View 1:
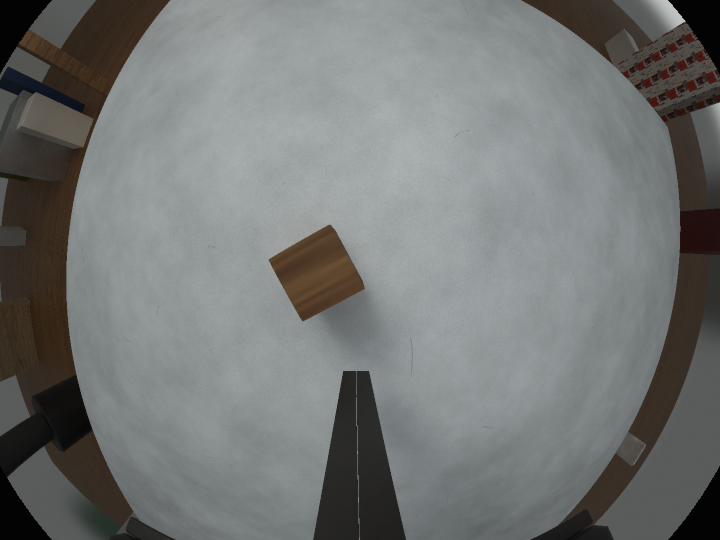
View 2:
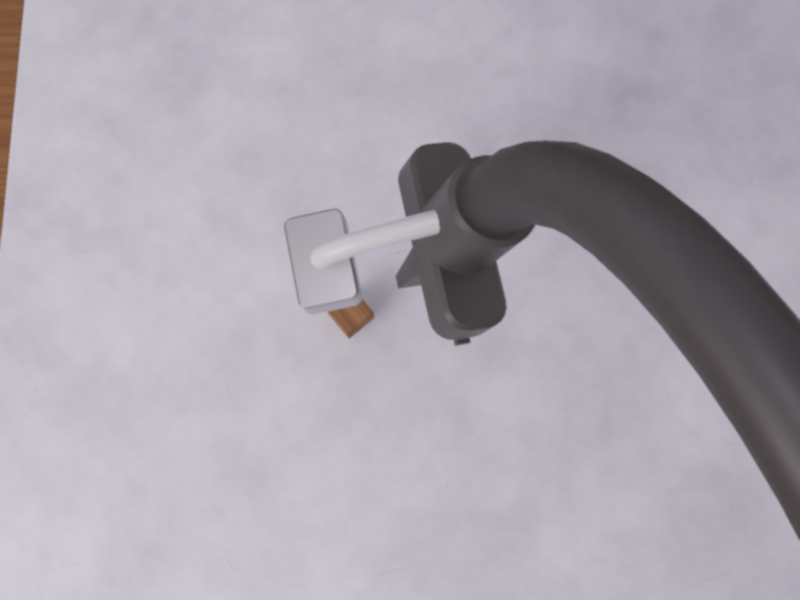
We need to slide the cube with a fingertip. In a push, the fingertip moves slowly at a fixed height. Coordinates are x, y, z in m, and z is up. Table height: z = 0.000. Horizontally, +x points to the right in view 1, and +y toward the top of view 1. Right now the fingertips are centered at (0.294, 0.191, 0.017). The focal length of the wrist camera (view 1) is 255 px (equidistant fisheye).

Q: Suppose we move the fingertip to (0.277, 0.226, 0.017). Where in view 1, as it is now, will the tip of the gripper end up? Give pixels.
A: (309, 299)

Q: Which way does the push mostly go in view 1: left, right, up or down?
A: up

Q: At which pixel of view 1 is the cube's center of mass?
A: (320, 271)

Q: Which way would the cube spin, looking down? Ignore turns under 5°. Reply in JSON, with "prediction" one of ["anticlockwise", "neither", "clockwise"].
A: {"prediction": "clockwise"}

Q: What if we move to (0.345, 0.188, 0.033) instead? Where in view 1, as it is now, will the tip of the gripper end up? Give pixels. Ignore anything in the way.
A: (488, 399)

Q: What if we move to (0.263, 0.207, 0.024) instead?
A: (272, 353)

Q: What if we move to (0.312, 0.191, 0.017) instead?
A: (399, 382)
